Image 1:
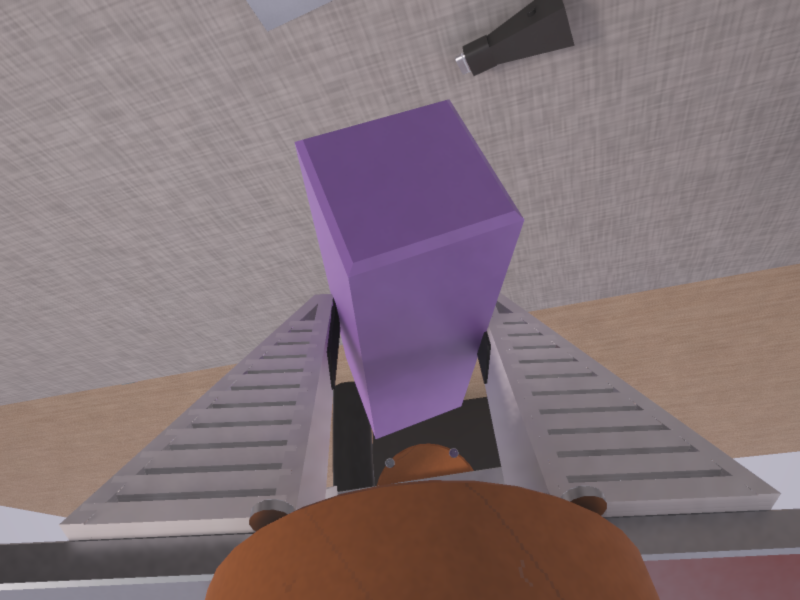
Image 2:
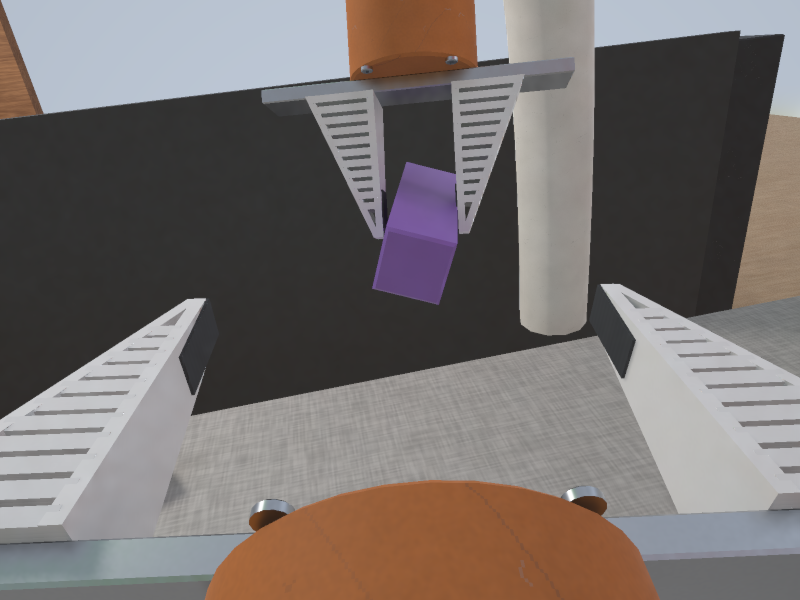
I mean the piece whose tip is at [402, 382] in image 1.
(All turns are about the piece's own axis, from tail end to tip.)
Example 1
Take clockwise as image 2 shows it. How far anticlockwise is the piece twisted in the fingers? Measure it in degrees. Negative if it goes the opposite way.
-19

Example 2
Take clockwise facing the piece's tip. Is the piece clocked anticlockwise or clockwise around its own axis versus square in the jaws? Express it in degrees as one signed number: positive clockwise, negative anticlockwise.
19
